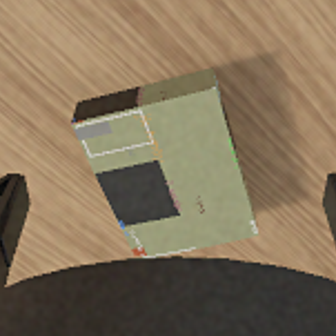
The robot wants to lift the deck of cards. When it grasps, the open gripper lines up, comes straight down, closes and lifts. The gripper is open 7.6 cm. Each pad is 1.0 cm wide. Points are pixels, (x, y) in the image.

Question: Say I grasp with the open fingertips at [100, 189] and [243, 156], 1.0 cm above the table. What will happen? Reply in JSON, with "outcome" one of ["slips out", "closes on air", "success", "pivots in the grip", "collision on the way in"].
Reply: {"outcome": "success"}
